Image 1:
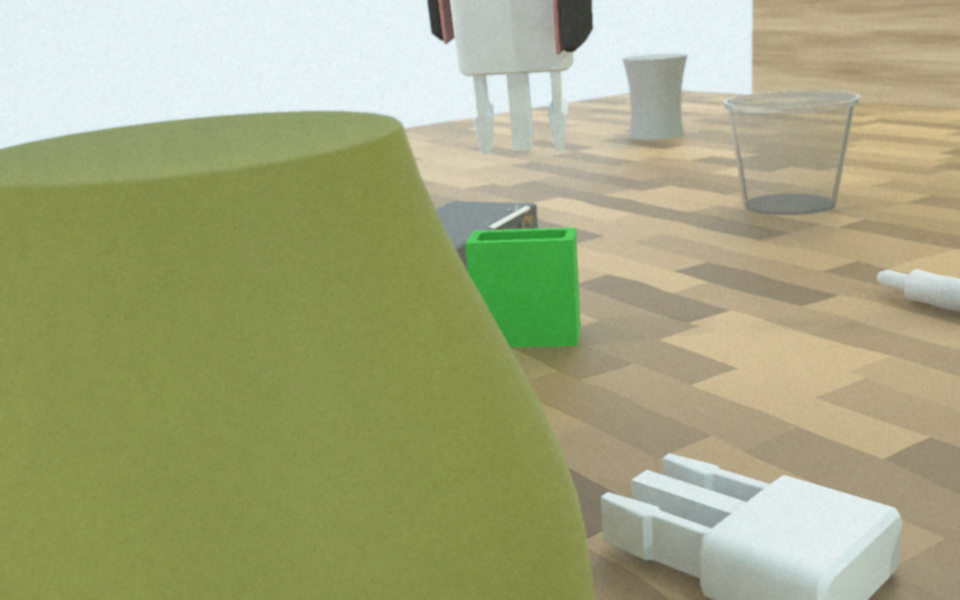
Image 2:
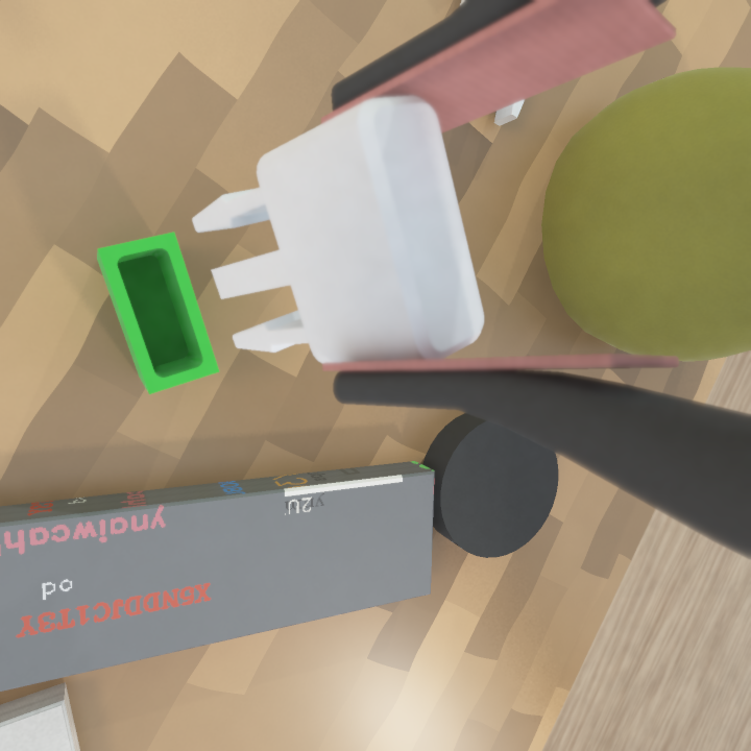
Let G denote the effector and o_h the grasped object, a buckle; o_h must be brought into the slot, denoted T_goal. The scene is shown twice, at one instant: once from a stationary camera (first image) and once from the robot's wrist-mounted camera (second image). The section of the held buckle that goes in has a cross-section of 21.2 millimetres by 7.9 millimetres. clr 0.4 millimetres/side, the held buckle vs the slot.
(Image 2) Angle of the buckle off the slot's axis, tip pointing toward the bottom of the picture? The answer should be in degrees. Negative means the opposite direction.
+5
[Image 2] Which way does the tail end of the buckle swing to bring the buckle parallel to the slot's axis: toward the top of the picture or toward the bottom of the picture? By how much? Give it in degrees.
Down, 5°
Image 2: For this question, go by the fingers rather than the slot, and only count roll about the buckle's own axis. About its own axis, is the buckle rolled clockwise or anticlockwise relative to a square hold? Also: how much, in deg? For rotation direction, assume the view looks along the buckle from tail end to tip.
Anticlockwise, 21°
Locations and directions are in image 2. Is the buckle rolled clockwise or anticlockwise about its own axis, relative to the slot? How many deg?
Anticlockwise, 1°
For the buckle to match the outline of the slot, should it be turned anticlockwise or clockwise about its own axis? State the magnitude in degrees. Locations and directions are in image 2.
Clockwise, 1°
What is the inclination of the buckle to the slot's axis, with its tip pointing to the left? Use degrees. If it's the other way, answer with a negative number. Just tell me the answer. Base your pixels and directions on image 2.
+17
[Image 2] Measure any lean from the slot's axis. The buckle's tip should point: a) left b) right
b
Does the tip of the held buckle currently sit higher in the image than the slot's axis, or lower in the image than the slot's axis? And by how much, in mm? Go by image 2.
Higher, 6 mm
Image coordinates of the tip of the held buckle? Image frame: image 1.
[523, 144]
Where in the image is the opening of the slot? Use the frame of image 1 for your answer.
[521, 235]
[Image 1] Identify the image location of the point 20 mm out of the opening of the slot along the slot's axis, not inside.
[516, 154]
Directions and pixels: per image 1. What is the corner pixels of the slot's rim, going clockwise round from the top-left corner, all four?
[480, 232], [567, 229], [564, 238], [475, 241]
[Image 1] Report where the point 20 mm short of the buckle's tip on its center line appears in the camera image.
[516, 62]
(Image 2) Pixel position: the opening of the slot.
[161, 313]
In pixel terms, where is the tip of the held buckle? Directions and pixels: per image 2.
[238, 278]
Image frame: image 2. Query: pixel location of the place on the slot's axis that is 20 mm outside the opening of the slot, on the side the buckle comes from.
[175, 316]
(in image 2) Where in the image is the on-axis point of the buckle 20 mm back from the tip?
[320, 257]
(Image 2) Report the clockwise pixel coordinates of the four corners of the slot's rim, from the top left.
[114, 257], [166, 246], [205, 364], [157, 379]
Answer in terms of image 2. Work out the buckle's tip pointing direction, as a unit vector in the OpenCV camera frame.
[-0.68, 0.01, 0.73]
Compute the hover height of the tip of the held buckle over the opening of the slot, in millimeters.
24 mm
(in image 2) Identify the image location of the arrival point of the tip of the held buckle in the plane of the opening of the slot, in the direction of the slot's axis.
[209, 282]
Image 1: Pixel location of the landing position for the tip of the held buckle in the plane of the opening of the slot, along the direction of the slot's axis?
[529, 244]
